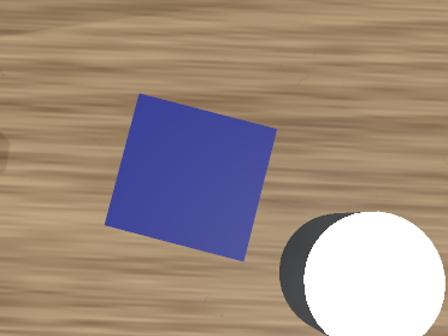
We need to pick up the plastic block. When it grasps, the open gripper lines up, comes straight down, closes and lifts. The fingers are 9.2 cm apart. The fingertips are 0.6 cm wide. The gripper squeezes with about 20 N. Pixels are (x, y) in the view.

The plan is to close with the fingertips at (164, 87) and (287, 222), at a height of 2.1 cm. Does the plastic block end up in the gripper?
No.
